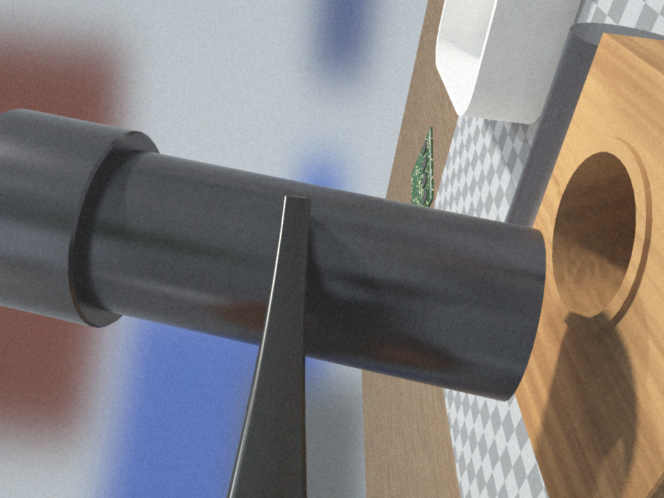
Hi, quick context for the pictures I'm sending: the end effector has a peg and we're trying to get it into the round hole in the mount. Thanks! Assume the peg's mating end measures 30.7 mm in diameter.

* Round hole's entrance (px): (588, 235)
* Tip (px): (517, 314)
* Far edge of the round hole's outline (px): (552, 236)
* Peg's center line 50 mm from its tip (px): (244, 255)
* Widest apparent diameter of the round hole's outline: 167 px
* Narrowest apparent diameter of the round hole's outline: 81 px
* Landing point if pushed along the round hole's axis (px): (596, 322)

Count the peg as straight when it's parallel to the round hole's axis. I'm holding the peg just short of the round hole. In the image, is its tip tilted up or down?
Down

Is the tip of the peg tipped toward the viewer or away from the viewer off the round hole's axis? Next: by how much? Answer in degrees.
Toward, 9 degrees

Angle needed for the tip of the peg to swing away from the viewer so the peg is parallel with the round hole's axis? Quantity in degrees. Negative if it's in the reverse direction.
9

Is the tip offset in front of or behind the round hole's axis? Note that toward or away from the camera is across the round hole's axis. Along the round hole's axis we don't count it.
In front

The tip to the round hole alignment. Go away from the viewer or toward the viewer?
Away
